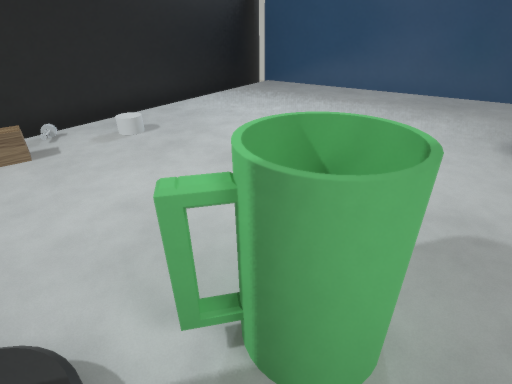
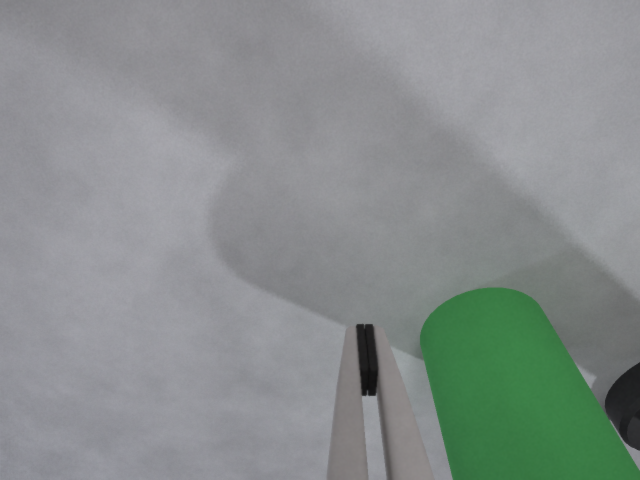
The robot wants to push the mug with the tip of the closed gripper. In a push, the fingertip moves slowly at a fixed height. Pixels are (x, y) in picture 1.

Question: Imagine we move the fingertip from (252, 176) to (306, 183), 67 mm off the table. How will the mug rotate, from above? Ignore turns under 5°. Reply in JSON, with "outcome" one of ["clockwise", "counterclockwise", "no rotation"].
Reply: {"outcome": "clockwise"}

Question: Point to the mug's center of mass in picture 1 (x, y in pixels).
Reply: (302, 259)
